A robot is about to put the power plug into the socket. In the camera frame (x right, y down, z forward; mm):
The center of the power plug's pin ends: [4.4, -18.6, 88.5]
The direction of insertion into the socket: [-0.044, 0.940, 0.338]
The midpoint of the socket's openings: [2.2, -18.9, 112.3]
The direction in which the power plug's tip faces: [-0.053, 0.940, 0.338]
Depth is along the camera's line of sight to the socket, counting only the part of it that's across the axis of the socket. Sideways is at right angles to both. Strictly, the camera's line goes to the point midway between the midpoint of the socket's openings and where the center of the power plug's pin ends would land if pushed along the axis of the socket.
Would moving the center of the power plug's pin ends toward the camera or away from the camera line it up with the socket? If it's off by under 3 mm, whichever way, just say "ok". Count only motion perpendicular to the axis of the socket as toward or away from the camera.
Away

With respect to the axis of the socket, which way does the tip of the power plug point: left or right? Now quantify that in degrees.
0°

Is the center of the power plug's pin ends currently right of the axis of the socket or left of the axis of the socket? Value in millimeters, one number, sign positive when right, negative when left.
2.8
